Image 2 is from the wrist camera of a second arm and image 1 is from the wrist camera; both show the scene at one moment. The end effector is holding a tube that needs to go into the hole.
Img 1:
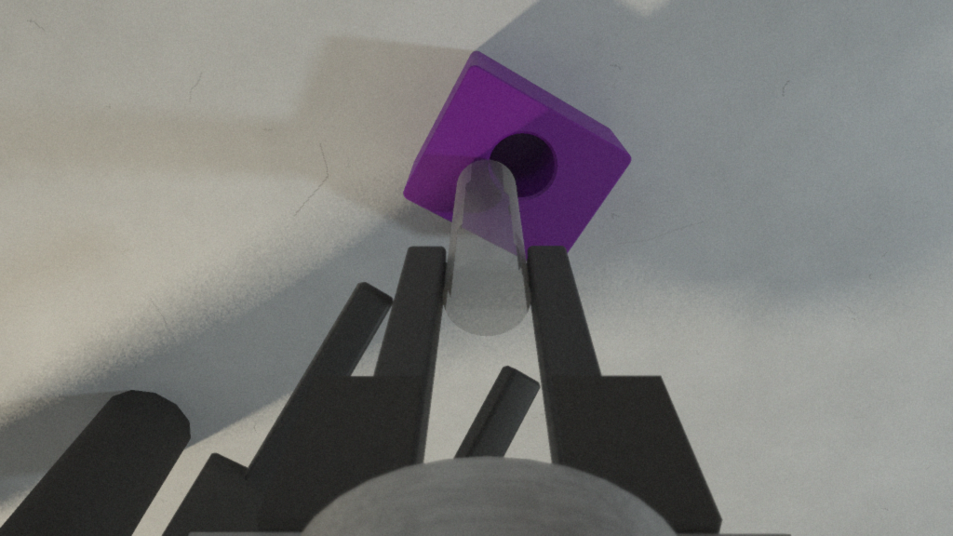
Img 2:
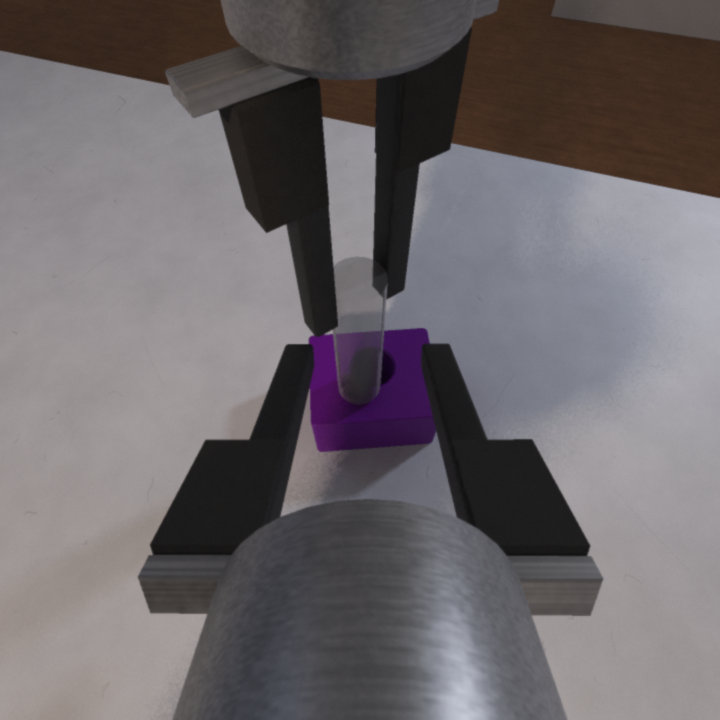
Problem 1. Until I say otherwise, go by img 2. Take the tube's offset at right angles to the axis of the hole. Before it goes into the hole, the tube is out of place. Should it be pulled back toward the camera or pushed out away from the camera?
Pushed out

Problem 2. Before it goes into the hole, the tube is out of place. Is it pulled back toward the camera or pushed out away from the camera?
Pulled back

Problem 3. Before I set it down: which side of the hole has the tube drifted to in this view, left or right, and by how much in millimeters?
Left, 7.1 millimeters

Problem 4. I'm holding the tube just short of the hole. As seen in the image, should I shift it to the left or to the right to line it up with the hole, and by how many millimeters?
To the right, 7.1 mm

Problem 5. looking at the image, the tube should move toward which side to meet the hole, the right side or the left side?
the right side
